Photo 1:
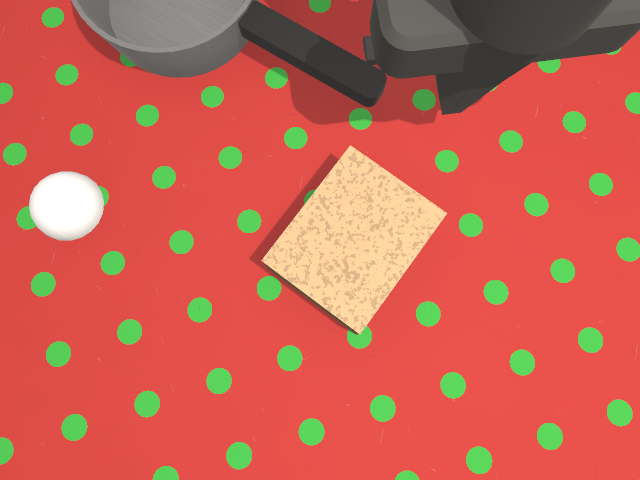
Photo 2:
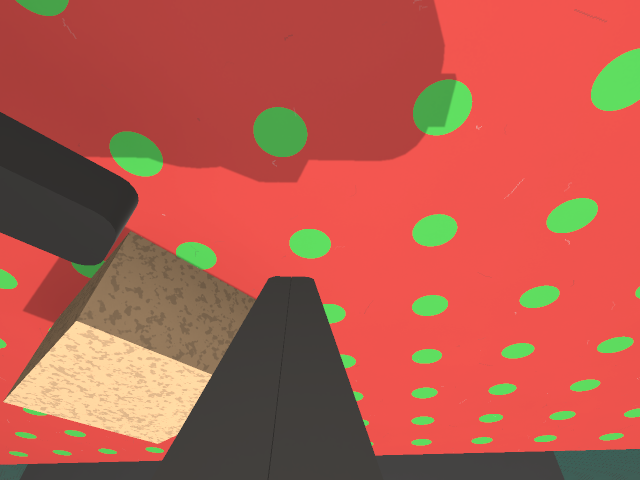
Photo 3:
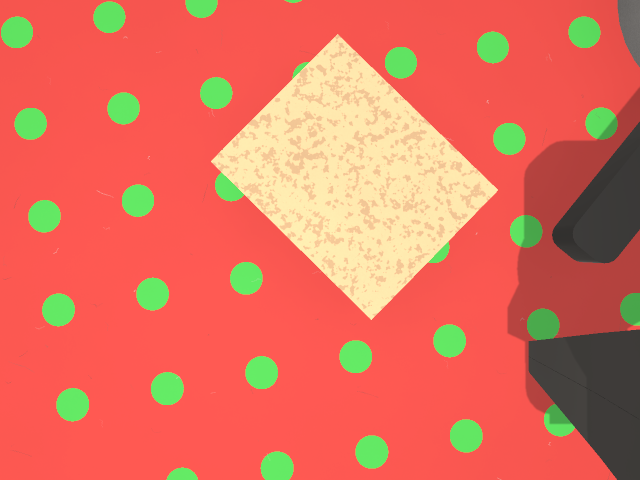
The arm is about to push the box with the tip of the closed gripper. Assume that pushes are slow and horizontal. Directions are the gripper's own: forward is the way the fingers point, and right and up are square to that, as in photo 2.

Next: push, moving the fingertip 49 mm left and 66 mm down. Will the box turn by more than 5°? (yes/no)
yes

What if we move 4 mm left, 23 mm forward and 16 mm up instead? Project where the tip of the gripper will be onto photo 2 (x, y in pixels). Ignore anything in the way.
(281, 191)

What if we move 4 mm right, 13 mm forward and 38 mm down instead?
(309, 319)

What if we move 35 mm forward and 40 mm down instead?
(303, 277)

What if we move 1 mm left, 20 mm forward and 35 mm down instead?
(297, 298)

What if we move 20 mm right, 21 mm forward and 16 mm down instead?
(353, 265)

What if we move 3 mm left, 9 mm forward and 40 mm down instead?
(292, 330)

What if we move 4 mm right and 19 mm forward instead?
(309, 237)
